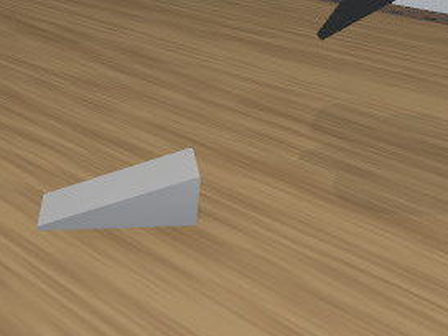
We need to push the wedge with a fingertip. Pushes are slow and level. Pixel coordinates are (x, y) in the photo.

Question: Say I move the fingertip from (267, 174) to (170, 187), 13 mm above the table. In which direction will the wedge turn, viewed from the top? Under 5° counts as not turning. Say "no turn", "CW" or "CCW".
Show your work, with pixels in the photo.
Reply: In the photo, it goes mostly left.
The center of mass is at (138, 195).
The push's line passes through the center of mass.
Pushing left, through the center of mass, slides it with almost no turn.
Answer: no turn
